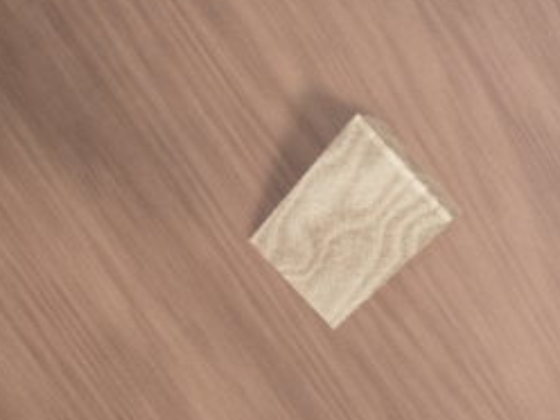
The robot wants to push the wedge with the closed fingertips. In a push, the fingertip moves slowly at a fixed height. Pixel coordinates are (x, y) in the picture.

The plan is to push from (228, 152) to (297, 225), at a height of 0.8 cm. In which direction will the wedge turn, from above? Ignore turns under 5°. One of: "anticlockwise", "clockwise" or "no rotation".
anticlockwise
